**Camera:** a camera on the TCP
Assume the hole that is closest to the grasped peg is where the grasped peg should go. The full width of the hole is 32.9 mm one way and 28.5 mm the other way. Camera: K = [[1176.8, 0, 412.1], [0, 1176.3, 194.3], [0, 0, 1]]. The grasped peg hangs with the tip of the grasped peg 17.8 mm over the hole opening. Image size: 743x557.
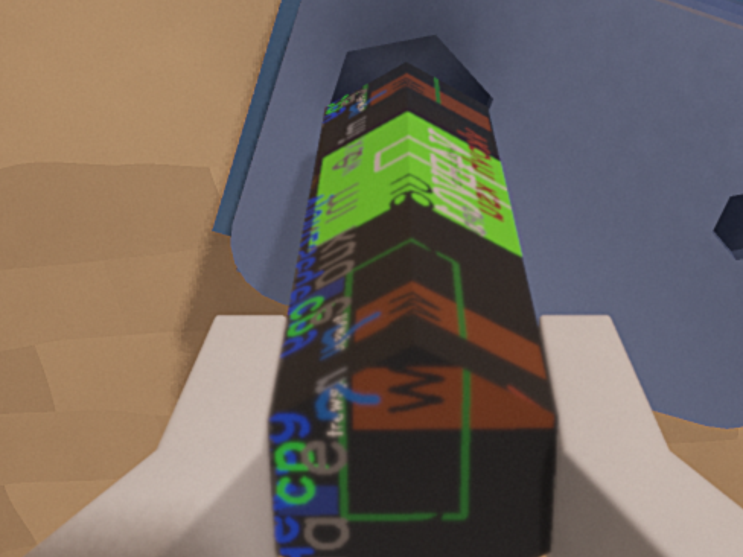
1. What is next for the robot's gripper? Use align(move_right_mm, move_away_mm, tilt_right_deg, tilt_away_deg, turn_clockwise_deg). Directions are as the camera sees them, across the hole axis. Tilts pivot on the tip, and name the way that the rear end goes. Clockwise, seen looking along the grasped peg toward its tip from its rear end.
align(0.1, 0.0, 0, 2, 19)
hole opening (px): (406, 115)
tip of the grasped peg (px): (406, 151)
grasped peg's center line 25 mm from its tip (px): (407, 208)
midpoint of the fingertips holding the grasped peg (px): (412, 389)
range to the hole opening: 22.0 cm
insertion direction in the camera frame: [-0.01, -0.41, 0.91]
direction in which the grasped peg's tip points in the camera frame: [-0.01, -0.38, 0.92]
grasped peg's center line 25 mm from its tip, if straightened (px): (407, 213)
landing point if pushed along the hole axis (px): (406, 115)
